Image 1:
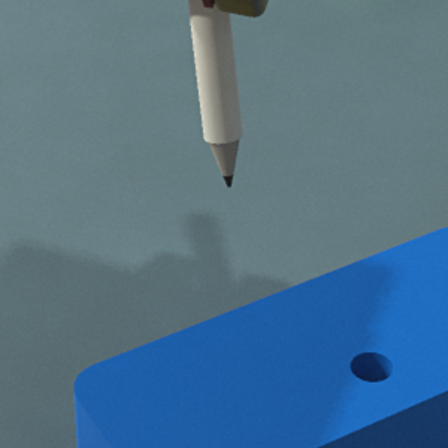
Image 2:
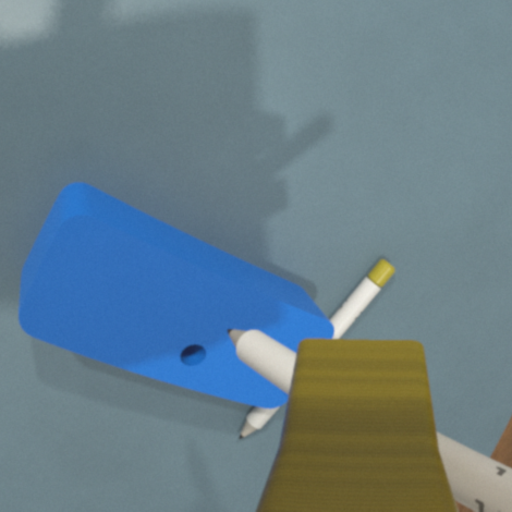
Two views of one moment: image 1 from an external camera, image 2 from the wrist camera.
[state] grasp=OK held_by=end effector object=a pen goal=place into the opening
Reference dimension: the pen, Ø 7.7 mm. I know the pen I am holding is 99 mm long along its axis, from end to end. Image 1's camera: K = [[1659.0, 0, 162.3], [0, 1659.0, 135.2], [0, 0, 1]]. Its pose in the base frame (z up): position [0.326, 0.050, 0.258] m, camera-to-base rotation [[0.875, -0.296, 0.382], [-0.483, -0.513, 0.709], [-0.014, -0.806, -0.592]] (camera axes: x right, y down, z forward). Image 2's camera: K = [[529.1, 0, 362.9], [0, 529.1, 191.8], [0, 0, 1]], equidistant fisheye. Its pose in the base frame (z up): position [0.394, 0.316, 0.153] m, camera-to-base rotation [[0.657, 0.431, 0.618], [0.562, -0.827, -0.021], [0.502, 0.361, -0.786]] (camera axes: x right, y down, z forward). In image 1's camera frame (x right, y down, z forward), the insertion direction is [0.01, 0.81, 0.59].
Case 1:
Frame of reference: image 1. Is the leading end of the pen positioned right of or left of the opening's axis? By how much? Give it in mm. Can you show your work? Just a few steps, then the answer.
Leading end at (229, 186), opening at (371, 367)
Gap along the axis ≈ 33.0 mm
Pushed straight in, it lands at (227, 311)
Its miss has a component of 146.2 px left
Scale that way ≈ 4.92 px/mm
Offset = 146.2 / 4.92 = 29.7 mm
=> left, 29.7 mm
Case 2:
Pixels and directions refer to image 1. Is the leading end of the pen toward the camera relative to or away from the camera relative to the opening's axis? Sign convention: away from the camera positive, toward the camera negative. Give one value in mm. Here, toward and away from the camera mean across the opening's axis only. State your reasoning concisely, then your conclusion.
Image 1: leading end at (229, 186), opening at (371, 367)
Image 2: leading end at (228, 330), opening at (193, 355)
Let g be the gap along the axis, d the offset away from image 1's camera, and s the offset to the right in image 1
s ≈ -29.7 mm
In image 1 it looks 32.2 mm out along the axis: 0.72 g + 0.69 d + 0.04 s = 32.2
In image 2 it looks 9.9 mm across the axis (right is positive): 0.99 d + 0.14 s = 9.9
Solving: g = 32.8 mm, d = 14.2 mm
=> 14.2
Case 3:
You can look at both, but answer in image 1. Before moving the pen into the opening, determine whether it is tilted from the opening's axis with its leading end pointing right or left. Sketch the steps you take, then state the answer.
Leading end at (229, 186)
30 mm back along its center line: (212, 41)
If it were straight, that would be at (230, 59)
The difference has a component of 20.8 px left
At about 5.31 px/mm, that's 20.8 / 5.31 = 3.9 mm
Its rear end leans asin(3.9 / 30) = 7° that way, so its leading end points right
=> right
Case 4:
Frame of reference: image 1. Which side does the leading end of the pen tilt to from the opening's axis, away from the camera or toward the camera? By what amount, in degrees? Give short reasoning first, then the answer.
If it were straight, the pen would be seen about 52° from end-on
It's seen about 68° from end-on
Its rear end leans 68 - 52 = 16° away from the camera, so its leading end points toward the camera
=> toward, 16°
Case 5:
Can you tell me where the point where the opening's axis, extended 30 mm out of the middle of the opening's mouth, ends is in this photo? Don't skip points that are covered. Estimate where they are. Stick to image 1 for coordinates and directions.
(381, 252)
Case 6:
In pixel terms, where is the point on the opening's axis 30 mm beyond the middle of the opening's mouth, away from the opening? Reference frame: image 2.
(222, 421)
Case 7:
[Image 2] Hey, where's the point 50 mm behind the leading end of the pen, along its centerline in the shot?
(378, 426)
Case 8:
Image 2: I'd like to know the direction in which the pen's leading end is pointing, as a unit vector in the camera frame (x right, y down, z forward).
[-0.67, -0.12, 0.73]
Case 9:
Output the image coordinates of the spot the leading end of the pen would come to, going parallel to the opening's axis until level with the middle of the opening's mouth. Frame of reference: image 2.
(193, 263)
